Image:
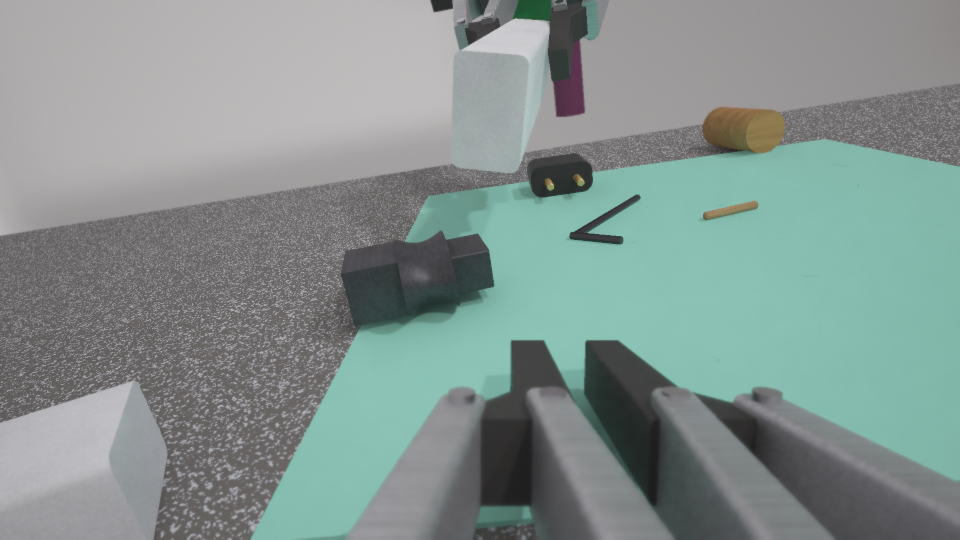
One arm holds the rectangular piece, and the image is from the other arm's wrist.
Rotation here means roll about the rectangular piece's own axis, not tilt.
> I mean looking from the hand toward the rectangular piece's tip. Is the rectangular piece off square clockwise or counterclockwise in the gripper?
Counterclockwise
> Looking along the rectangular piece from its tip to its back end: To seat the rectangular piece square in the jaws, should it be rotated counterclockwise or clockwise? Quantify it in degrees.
13 degrees counterclockwise
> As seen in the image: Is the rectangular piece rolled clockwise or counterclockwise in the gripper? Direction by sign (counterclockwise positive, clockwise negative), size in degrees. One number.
-13
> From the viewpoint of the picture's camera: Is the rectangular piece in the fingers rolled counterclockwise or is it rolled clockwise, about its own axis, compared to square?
Clockwise
